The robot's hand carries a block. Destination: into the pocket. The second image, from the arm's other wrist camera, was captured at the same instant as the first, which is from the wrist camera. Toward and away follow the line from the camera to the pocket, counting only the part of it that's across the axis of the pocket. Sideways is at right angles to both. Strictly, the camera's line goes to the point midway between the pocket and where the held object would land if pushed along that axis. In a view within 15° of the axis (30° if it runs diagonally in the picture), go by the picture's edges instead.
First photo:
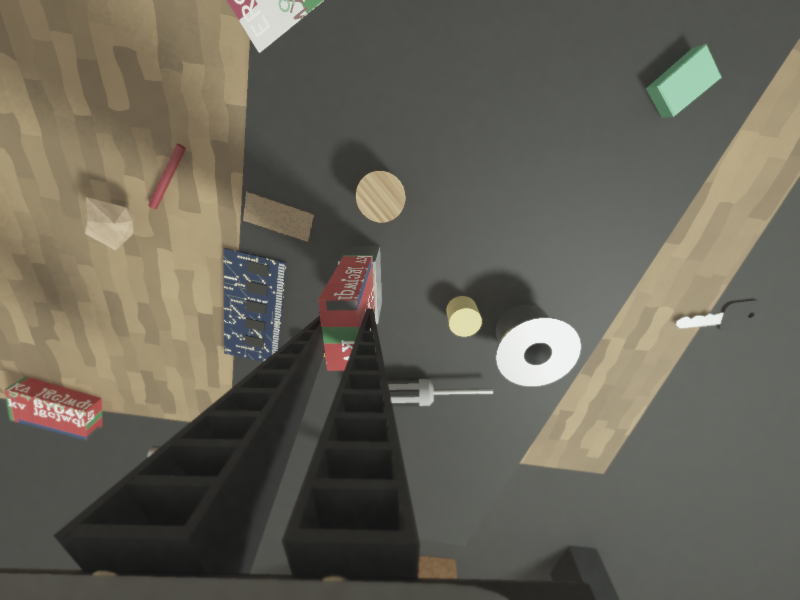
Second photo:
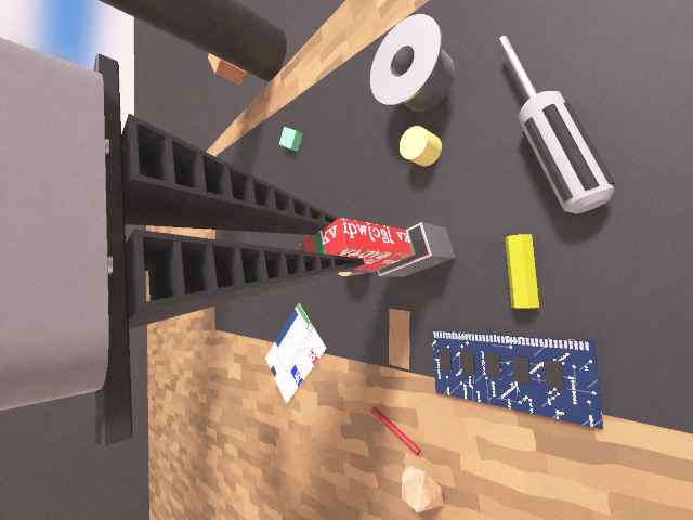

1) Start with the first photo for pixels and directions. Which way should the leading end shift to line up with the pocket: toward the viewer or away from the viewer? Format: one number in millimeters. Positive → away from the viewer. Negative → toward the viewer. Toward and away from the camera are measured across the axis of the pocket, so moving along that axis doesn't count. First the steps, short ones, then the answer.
The first photo: leading end at (360, 284), pocket at (358, 294)
The second photo: leading end at (389, 252), pocket at (398, 250)
Let g be the gap along the axis, d the offset away from the first photo's camera, and s the offset to the right in the first photo
s ≈ -1.1 mm
In the first photo it looks -5.5 mm out along the axis: 0.44 g + 0.9 d + 0.01 s = -5.5
In the second photo it looks 5.2 mm out along the axis: 0.58 g - 0.81 d + 0.06 s = 5.2
Solving: g = 0.3 mm, d = -6.3 mm
Answer: 6.3
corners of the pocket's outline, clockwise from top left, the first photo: (340, 263), (372, 263), (375, 322), (345, 321)
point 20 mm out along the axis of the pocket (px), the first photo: (352, 310)
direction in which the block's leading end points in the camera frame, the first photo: [0.01, -0.44, 0.90]
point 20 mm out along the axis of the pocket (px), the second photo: (377, 248)
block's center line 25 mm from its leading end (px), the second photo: (362, 249)
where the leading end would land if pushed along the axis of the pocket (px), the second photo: (390, 252)
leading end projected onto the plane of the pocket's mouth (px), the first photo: (360, 283)
